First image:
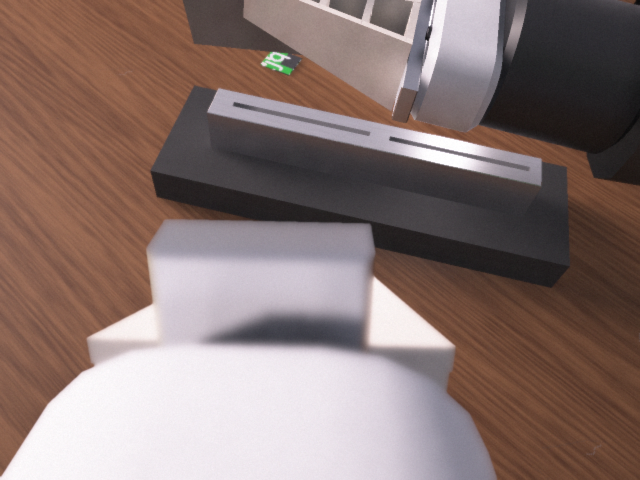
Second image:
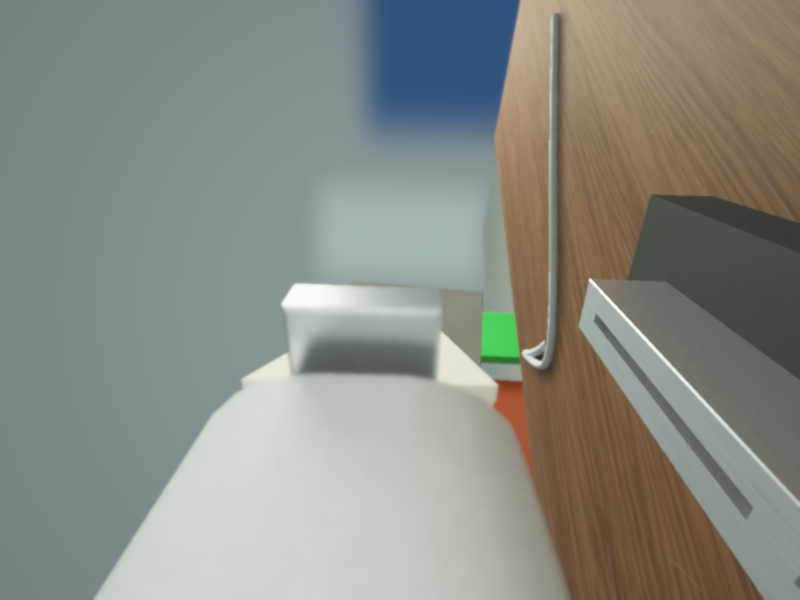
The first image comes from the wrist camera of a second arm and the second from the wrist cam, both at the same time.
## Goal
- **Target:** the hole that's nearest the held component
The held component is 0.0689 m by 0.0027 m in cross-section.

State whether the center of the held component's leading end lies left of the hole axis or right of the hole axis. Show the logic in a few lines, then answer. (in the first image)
Leading end at (269, 49), hole at (301, 118)
Gap along the axis ≈ 37.8 mm
Pushed straight in, it lands at (268, 113)
Its miss has a component of 32.7 px left
Scale that way ≈ 2.04 px/mm
Offset = 32.7 / 2.04 = 16.0 mm
Final answer: left
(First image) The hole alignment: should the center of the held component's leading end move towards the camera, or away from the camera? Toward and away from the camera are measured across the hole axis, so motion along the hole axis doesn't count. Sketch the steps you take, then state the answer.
The first image: leading end at (269, 49), hole at (301, 118)
The second image: leading end at (481, 345), hole at (647, 384)
Let g be the gap along the axis, d the offset away from the first image's camera, and s the offset to the right in the first image
s ≈ -16.0 mm
In the first image it looks 28.2 mm out along the axis: 0.71 g + 0.7 d + 0.03 s = 28.2
In the second image it looks 39.8 mm out along the axis: 0.88 g - 0.18 d - 0.44 s = 39.8
Solving: g = 37.8 mm, d = 2.7 mm
Final answer: towards
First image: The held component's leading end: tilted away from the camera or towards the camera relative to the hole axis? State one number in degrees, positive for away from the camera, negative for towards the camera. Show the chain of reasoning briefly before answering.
Leading end at (269, 49)
10 mm back along its center line: (266, 30)
If it were straight, that would be at (269, 30)
The difference has a component of 0.4 px away from the camera
At about 1.49 px/mm, that's 0.4 / 1.49 = 0.3 mm
Its back end leans asin(0.3 / 10) = 2° that way, so its leading end points towards the camera
Final answer: -2
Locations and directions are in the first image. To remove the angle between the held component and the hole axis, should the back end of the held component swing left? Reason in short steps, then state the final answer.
Leading end at (269, 49)
10 mm back along its center line: (266, 30)
If it were straight, that would be at (269, 30)
The difference has a component of 3.0 px left
At about 2.38 px/mm, that's 3.0 / 2.38 = 1.3 mm
Its back end leans asin(1.3 / 10) = 7° that way, so its leading end points right
Final answer: no
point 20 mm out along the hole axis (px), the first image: (303, 87)
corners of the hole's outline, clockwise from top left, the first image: (234, 101), (370, 131), (369, 136), (232, 106)
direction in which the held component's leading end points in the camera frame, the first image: [0.04, 0.57, 0.82]
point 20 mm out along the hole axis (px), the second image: (562, 379)
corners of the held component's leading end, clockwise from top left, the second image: (483, 292), (479, 425), (477, 435), (482, 299)
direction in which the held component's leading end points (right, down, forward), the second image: [0.98, 0.09, -0.16]
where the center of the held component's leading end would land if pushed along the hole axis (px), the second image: (618, 351)
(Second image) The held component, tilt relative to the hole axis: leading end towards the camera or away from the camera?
towards
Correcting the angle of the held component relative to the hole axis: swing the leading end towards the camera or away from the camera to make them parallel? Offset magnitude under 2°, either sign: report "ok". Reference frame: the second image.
away
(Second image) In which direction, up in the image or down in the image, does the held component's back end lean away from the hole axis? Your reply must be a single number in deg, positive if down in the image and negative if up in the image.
-4
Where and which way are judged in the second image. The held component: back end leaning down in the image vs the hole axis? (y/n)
no
